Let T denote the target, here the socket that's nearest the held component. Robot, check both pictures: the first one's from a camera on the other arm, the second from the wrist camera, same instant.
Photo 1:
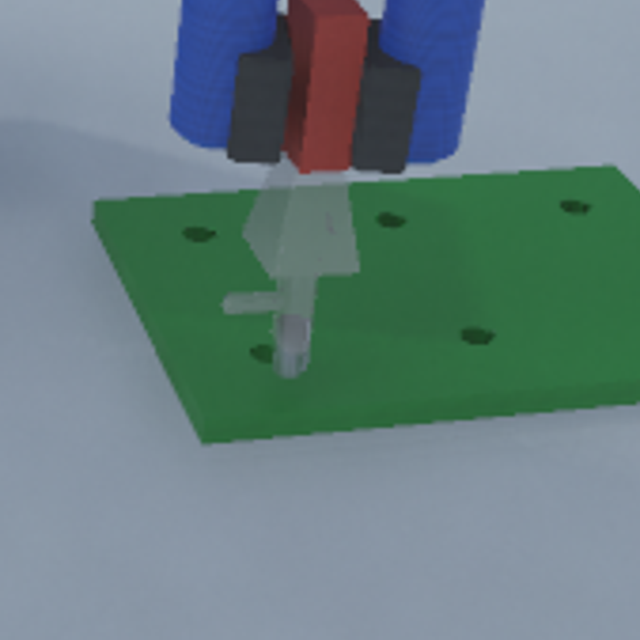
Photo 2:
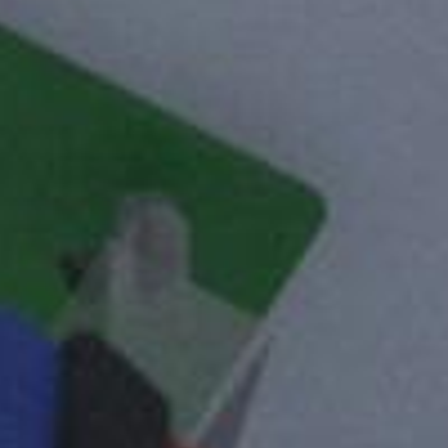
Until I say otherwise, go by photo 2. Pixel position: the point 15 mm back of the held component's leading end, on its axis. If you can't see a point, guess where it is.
(145, 327)
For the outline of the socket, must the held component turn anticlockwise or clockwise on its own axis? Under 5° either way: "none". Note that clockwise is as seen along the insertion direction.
none
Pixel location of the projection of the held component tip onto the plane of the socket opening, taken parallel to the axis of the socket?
(150, 193)
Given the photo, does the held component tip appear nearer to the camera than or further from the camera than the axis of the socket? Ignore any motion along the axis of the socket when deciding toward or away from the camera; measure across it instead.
nearer
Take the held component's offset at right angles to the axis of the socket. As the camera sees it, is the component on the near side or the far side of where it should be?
the near side
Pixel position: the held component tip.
(150, 211)
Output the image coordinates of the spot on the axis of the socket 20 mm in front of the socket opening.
(83, 432)
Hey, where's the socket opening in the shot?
(94, 276)
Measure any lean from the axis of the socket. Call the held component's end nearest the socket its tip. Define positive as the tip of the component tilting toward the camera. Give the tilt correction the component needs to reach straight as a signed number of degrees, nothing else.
-2
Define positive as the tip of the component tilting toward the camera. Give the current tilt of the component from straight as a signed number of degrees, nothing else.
2
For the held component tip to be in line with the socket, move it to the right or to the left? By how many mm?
left, 4 mm
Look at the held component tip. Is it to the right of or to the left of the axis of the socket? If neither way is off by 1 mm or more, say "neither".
right
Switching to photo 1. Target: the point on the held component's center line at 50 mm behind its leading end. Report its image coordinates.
(325, 31)
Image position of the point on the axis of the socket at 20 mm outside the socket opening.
(283, 231)
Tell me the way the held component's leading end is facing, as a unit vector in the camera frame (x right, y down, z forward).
[-0.04, 0.91, 0.41]
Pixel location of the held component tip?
(286, 370)
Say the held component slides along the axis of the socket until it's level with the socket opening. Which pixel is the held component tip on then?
(284, 388)
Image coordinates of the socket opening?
(267, 353)
